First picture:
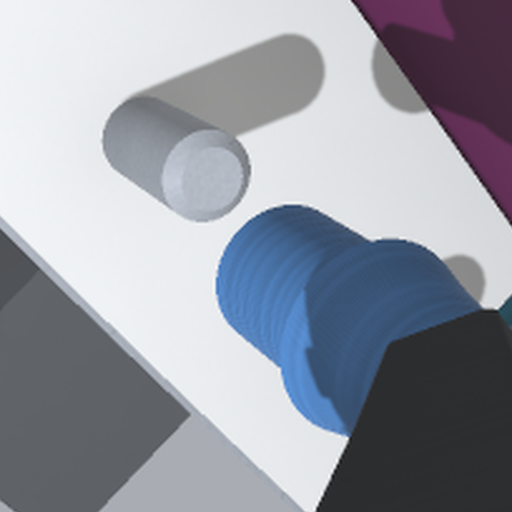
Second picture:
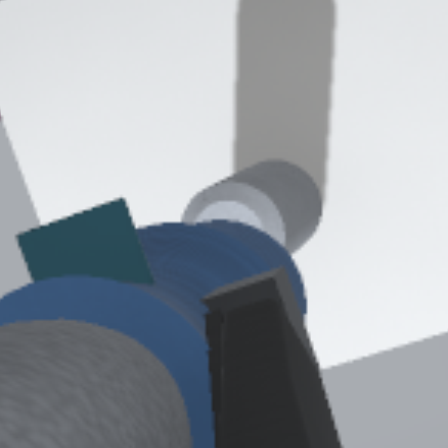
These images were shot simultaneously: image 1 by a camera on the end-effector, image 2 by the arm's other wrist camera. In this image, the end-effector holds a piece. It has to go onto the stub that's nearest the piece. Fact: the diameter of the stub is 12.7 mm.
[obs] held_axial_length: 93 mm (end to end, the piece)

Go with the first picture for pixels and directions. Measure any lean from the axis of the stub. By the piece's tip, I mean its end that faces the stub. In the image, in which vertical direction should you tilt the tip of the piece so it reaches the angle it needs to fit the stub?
Down
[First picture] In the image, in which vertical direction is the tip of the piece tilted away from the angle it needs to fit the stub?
Up
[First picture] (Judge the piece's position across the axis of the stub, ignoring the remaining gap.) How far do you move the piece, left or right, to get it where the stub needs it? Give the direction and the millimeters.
2 mm right
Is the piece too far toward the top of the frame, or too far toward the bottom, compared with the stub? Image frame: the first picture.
Too far toward the bottom
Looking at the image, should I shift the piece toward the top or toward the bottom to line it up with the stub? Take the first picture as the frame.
Shift it toward the top of the image.
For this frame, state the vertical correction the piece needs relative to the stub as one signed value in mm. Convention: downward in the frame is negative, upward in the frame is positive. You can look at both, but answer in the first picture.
+6 mm
